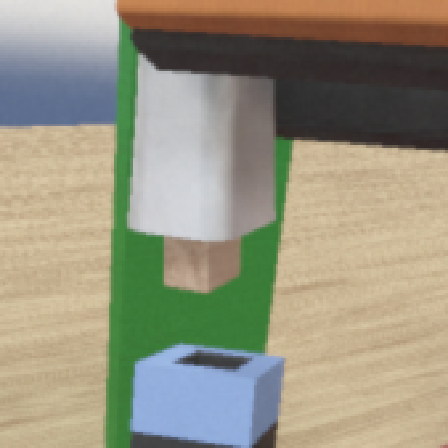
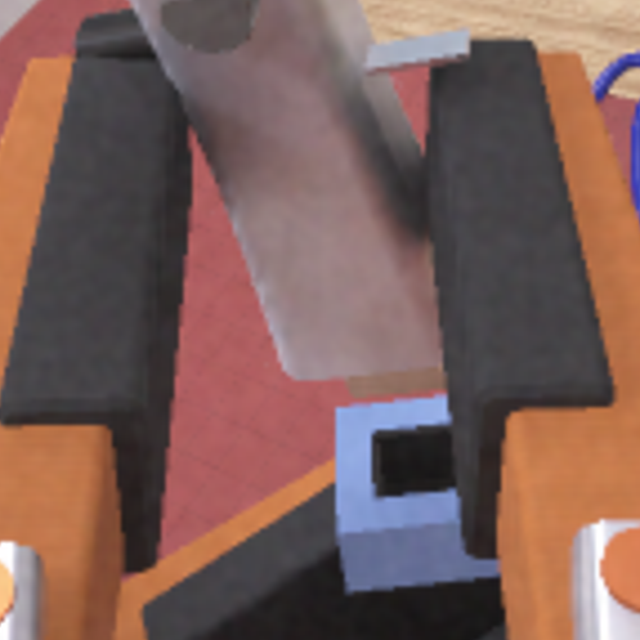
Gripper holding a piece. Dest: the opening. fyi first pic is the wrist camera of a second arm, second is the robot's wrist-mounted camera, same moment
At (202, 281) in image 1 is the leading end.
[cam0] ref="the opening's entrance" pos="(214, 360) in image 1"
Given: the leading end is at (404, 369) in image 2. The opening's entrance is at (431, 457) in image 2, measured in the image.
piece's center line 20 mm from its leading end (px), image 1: (207, 93)
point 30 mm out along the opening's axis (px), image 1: (237, 89)
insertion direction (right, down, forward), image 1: [-0.09, 0.97, 0.23]
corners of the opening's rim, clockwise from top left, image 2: (375, 434), (483, 422), (490, 482), (377, 494)
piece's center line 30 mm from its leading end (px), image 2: (290, 98)
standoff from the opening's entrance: 9.1 mm
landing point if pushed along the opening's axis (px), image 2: (414, 442)
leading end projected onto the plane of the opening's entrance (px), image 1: (196, 359)

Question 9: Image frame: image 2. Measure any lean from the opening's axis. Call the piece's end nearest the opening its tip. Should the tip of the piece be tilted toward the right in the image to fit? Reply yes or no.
no

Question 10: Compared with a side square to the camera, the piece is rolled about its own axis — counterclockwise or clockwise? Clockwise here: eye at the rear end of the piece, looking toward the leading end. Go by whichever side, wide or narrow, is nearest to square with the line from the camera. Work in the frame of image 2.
clockwise

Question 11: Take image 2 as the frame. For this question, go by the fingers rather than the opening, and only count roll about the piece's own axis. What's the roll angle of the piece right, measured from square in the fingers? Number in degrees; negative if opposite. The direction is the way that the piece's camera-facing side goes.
-10.3

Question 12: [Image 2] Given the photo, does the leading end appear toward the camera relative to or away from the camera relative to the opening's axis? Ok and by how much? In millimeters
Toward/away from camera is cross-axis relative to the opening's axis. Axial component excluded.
away, 1.9 mm

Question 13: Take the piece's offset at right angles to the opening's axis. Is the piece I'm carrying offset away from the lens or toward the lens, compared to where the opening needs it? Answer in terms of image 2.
It's offset away from the lens.

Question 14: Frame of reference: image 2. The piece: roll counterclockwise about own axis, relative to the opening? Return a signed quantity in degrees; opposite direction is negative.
-9.7
